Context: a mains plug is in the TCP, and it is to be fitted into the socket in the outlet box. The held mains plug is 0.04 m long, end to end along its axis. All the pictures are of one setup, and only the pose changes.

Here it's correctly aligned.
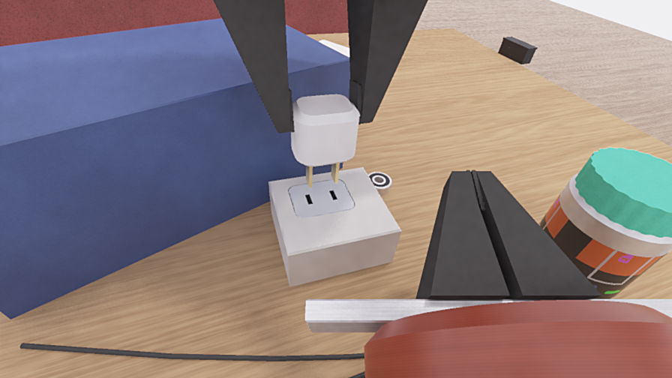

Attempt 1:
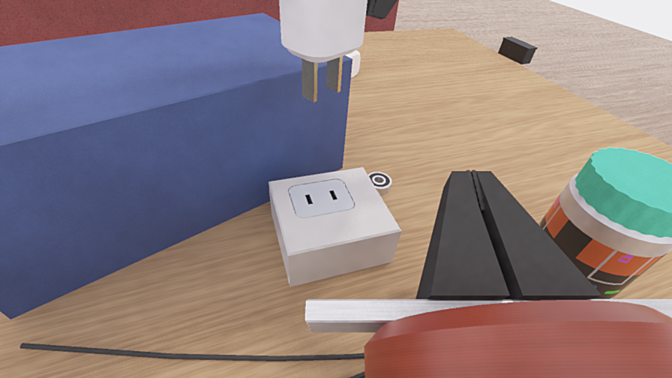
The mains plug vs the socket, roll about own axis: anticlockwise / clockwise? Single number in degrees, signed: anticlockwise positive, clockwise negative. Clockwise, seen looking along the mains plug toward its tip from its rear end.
29
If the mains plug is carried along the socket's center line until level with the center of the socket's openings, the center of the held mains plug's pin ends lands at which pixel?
(318, 199)
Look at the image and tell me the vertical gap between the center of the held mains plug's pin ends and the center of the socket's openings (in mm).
55

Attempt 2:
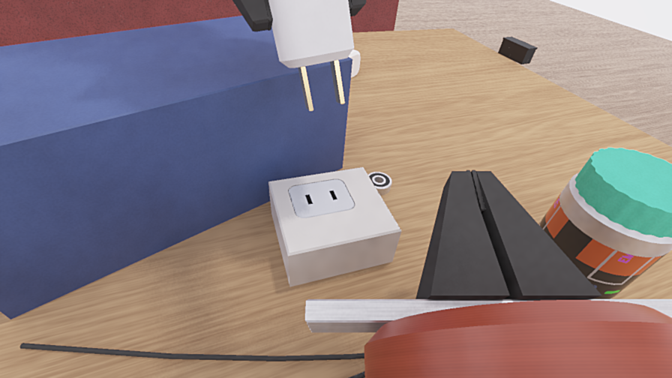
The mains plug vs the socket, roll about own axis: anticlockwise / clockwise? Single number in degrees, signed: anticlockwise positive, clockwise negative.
0
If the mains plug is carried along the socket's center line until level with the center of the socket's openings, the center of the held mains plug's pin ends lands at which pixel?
(321, 199)
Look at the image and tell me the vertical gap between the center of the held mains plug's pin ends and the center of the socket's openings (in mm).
50

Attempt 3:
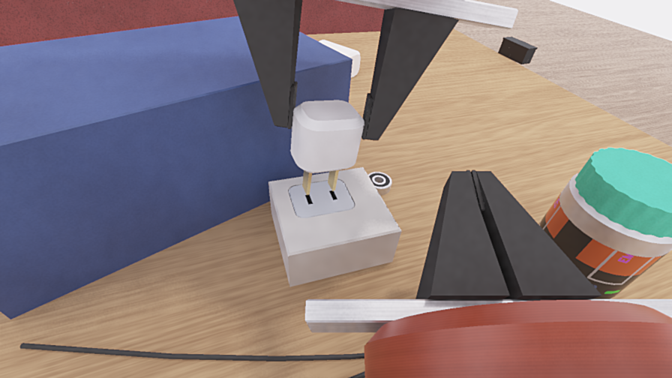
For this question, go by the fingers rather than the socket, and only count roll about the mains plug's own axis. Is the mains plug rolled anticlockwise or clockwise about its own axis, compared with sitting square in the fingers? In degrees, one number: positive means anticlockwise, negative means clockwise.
24
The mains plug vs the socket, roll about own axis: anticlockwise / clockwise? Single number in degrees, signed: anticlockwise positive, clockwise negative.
4
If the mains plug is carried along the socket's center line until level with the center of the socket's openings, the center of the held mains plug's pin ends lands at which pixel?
(318, 204)
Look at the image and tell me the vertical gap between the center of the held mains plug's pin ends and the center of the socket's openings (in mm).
10

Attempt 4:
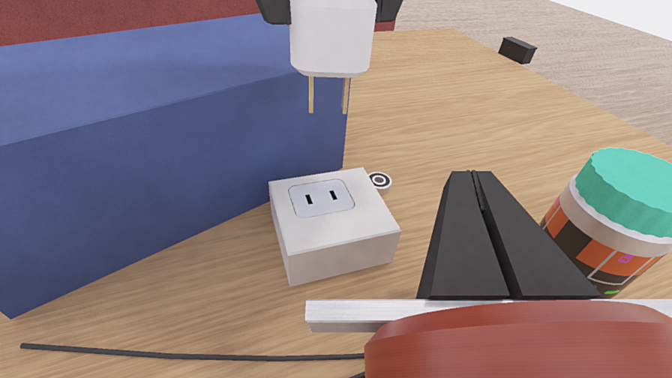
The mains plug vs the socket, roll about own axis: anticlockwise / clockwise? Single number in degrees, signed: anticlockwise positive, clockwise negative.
-14
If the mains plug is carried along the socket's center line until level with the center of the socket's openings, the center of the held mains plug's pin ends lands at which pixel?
(323, 203)
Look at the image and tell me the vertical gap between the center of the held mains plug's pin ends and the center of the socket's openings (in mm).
51

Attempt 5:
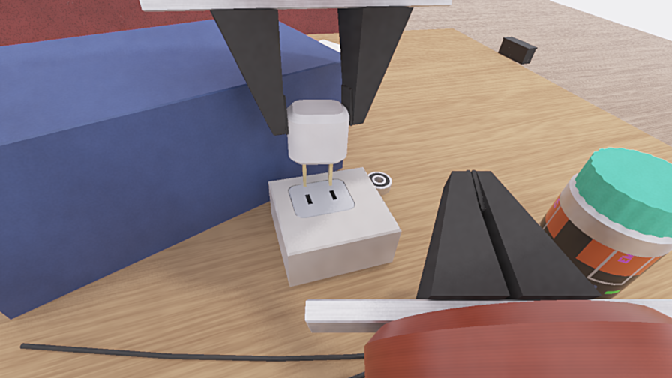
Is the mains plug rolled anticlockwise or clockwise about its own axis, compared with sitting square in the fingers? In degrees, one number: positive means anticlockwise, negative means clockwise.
-13
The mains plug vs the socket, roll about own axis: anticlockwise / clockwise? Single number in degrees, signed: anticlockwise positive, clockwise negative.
-11
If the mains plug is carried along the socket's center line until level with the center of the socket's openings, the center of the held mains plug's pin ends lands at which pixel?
(317, 189)
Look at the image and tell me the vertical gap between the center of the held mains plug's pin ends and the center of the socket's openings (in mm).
4

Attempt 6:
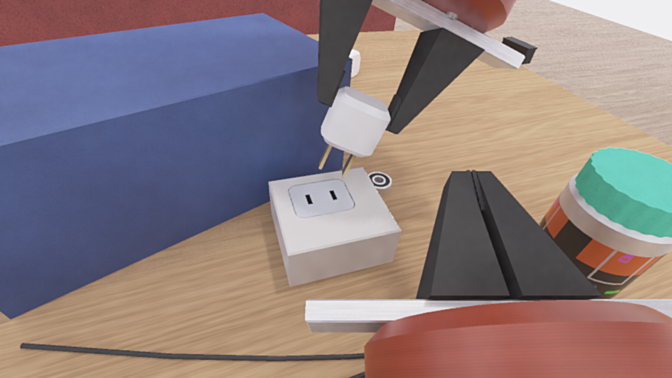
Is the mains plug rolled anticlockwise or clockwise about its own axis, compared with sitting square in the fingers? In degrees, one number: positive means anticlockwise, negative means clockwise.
-1
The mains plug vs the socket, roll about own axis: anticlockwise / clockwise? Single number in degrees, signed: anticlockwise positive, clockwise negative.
-20
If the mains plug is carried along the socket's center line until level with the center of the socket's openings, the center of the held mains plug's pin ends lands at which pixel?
(330, 182)
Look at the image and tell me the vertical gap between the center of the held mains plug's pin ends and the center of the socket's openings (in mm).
8
